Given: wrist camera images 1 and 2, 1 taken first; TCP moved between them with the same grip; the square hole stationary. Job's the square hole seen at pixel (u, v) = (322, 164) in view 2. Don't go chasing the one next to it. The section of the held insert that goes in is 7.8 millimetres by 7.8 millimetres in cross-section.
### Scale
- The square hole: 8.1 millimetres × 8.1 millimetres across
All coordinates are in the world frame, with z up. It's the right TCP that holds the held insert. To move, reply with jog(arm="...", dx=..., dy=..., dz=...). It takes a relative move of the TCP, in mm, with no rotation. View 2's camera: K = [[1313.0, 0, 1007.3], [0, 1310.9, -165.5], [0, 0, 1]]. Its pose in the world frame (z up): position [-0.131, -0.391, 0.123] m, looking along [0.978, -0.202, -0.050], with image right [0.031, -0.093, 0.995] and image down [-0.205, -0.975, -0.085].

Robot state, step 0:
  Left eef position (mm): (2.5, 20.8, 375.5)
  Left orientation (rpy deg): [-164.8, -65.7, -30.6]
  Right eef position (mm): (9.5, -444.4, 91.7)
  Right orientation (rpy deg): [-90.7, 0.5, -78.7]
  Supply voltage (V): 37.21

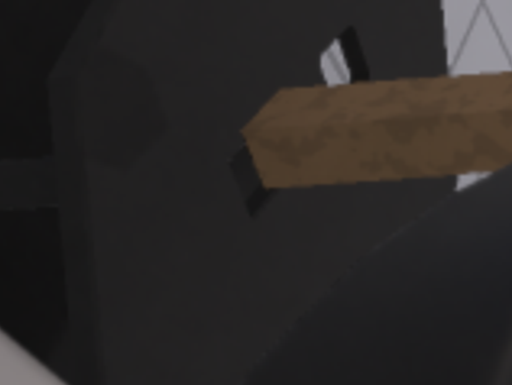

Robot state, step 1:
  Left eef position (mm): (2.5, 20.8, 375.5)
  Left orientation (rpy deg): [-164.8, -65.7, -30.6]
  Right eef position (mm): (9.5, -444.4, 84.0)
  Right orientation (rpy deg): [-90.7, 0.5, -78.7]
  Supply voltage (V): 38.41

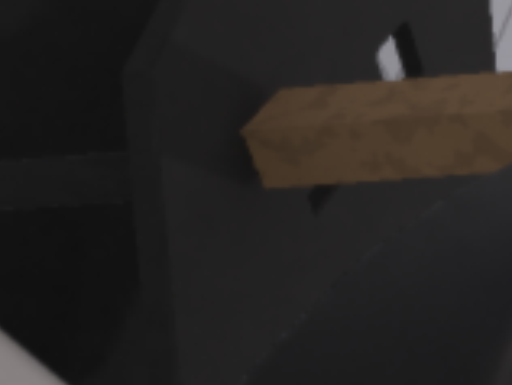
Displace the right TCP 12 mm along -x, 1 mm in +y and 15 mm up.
jog(arm="right", dx=-12.0, dy=1.0, dz=15.0)
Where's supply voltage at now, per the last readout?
38.41 V
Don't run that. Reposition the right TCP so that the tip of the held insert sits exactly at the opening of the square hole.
jog(arm="right", dx=9.6, dy=-7.8, dz=-0.7)
